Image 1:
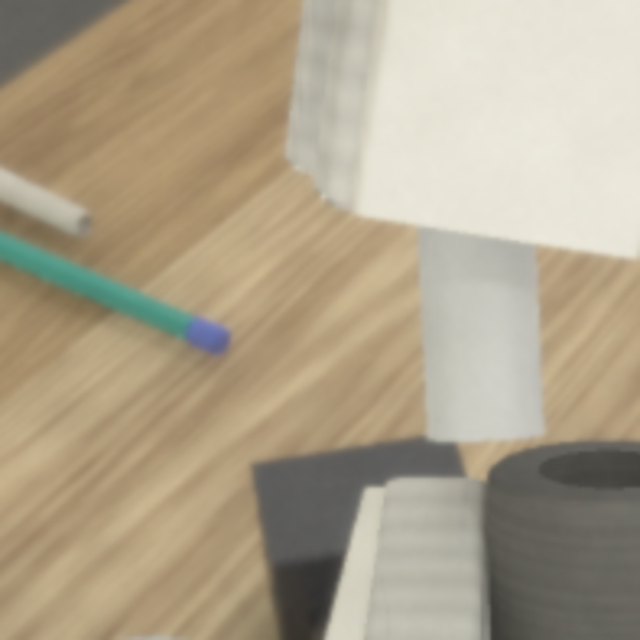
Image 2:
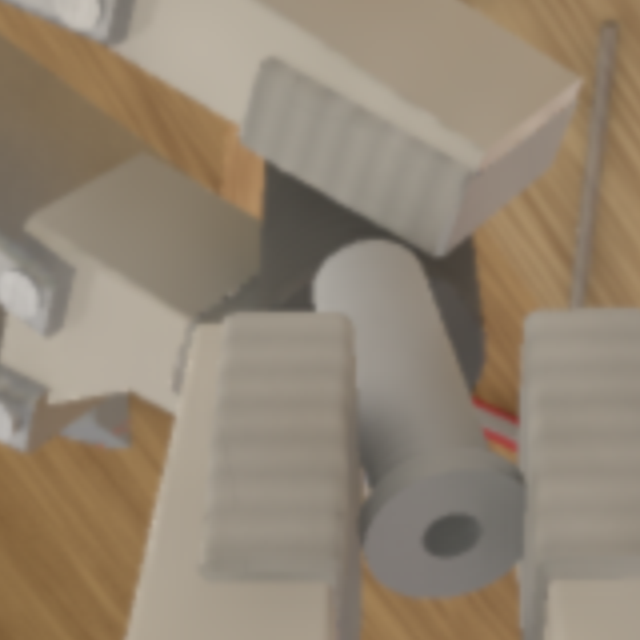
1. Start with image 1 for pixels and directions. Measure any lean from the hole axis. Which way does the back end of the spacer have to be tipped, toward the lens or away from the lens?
Toward the lens
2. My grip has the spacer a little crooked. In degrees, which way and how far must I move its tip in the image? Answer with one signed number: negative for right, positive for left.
2°
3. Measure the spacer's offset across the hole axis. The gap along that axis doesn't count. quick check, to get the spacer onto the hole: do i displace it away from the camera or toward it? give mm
away from the camera, 2.4 mm
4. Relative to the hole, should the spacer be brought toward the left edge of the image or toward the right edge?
It should be brought toward the right edge.
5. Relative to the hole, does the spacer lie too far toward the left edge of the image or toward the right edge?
It lies too far toward the left edge.
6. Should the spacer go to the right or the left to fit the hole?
It should go to the right.
